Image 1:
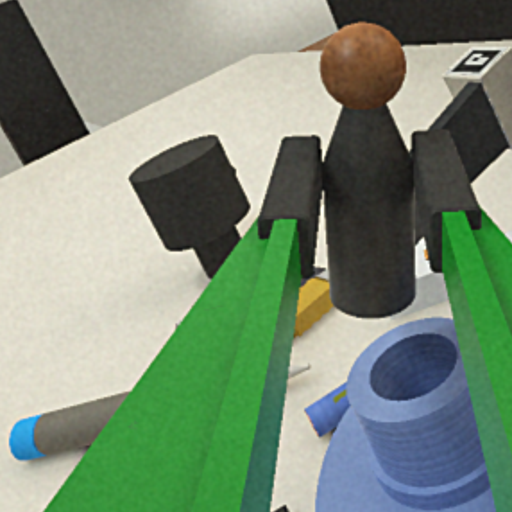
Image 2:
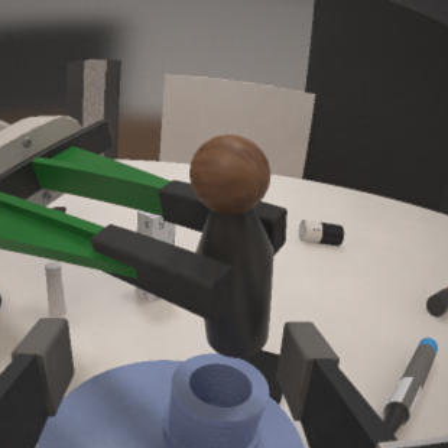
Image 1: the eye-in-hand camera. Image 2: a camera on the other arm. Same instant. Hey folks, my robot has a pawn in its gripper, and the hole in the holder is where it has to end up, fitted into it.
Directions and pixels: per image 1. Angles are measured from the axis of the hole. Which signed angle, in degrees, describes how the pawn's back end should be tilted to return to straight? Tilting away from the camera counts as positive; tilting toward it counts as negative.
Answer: +4°

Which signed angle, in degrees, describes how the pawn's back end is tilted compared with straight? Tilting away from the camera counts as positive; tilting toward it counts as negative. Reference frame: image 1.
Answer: -4°

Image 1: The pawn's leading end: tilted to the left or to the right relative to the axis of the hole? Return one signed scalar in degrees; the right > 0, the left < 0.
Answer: -18

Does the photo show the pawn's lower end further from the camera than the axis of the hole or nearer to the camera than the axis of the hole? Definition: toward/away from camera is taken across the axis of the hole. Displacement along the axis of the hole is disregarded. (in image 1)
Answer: further

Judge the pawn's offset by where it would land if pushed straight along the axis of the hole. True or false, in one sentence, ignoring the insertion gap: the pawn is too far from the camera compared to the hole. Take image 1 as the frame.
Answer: True, it is too far from the camera.
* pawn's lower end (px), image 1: (372, 294)
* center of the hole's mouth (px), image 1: (412, 365)
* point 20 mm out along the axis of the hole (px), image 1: (385, 301)
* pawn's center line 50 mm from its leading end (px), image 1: (364, 99)
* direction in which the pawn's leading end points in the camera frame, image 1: [0.04, 0.95, 0.32]
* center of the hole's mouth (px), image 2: (220, 384)
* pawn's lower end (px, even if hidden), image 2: (237, 333)
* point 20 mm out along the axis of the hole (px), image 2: (229, 340)
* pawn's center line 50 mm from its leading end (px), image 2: (231, 201)
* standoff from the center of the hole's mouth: 22 mm
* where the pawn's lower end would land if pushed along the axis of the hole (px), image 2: (226, 382)
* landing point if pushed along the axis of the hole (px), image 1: (403, 365)
